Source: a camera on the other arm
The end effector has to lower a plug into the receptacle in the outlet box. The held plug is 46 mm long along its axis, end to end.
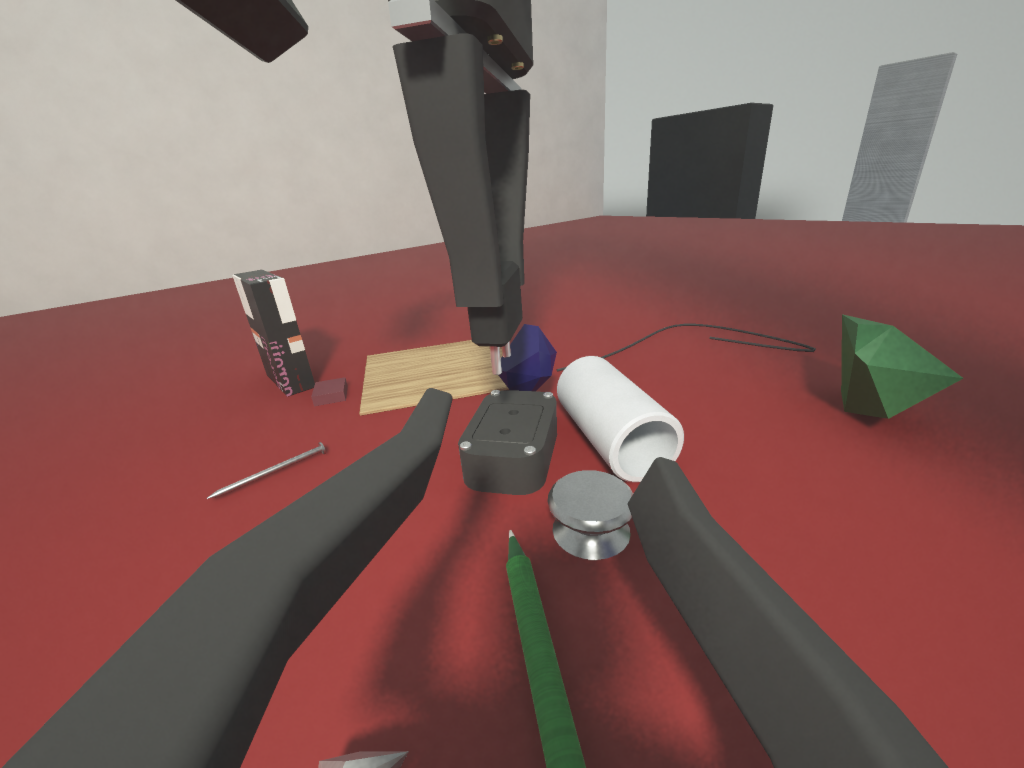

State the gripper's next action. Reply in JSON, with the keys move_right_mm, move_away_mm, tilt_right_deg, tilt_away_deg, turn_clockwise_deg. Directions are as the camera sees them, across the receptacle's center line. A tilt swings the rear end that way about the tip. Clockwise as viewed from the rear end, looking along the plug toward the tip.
{"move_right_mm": 1.2, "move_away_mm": -0.4, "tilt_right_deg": 1, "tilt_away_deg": 3, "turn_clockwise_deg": 0}

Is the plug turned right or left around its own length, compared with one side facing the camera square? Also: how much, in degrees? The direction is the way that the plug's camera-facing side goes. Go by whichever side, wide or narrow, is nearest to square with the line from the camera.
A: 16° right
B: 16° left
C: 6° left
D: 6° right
B

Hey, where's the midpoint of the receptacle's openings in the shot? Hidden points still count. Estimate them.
[509, 421]

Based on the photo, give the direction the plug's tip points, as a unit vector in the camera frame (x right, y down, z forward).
[0.08, 0.88, 0.47]

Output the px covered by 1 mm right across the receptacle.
1.9

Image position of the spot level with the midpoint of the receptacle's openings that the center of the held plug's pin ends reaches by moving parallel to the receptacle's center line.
[507, 421]
